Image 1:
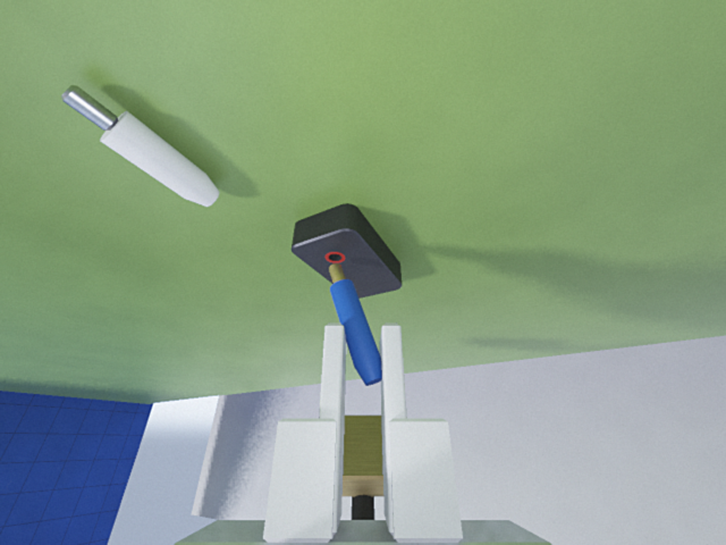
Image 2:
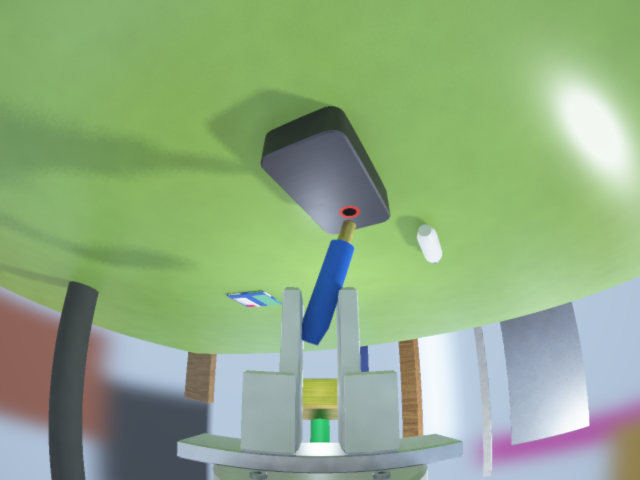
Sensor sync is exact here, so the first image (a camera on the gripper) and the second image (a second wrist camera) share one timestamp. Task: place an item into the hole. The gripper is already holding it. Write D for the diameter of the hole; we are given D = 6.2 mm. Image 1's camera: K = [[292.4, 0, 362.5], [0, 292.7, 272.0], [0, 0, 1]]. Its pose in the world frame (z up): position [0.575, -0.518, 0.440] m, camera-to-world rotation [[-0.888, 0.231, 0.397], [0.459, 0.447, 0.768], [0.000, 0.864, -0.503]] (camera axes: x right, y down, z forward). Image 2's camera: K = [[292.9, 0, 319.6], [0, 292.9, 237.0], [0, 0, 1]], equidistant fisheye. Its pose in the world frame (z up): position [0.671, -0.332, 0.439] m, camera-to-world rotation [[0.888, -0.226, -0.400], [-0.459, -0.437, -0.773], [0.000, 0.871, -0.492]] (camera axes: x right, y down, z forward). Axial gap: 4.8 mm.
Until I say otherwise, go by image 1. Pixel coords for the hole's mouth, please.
(335, 257)
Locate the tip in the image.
(334, 266)
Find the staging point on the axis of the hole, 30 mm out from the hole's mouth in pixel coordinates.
(331, 322)
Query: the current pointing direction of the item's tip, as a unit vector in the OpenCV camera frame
[-0.32, -0.78, 0.53]
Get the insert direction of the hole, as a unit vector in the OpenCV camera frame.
[0.00, -0.86, 0.50]
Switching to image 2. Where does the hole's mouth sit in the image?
(349, 212)
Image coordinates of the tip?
(349, 222)
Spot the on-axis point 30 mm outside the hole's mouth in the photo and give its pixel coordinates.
(353, 279)
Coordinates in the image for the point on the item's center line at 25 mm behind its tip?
(331, 277)
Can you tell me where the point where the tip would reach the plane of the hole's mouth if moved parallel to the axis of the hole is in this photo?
(349, 212)
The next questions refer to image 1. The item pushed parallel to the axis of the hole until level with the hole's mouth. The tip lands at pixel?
(335, 256)
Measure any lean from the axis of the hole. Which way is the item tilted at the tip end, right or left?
Left
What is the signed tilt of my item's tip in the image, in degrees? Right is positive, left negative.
-18.0°
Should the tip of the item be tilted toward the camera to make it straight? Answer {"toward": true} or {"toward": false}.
{"toward": true}
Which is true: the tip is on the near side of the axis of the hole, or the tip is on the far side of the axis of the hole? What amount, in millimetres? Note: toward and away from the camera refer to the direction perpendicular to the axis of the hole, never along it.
Near side, 0.6 mm
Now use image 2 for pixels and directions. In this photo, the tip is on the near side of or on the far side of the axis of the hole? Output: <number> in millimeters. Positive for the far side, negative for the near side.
0.6
